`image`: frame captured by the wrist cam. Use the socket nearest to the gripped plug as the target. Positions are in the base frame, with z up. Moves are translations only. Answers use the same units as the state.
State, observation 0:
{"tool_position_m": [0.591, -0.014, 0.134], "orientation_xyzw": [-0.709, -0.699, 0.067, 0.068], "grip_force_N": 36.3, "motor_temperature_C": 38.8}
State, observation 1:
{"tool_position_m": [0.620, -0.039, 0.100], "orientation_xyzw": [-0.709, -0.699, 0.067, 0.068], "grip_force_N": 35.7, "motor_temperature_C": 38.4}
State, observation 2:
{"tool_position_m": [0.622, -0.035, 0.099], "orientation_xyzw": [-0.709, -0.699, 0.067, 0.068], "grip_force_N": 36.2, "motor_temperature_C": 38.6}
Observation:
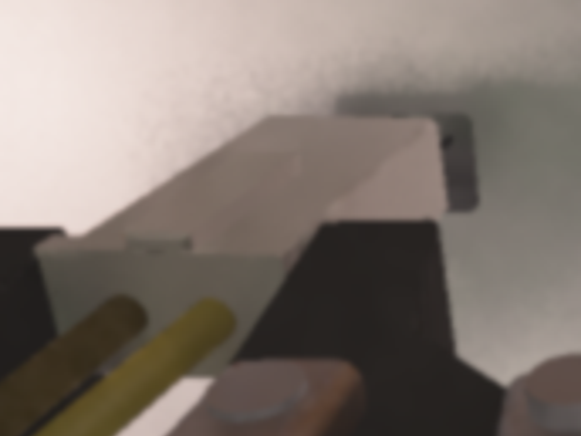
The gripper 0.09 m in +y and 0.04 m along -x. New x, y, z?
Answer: [0.582, 0.055, 0.099]

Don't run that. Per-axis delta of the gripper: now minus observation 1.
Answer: [0.002, 0.004, -0.001]
